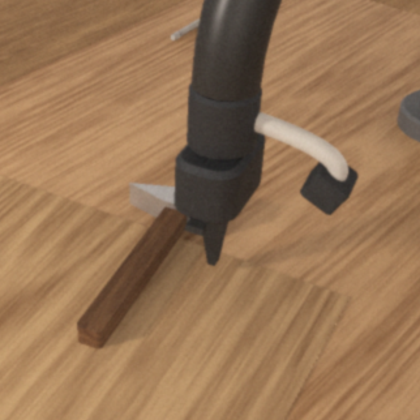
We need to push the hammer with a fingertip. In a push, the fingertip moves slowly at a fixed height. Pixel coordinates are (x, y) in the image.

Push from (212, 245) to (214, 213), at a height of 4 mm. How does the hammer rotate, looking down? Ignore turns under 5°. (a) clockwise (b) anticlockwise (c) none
b
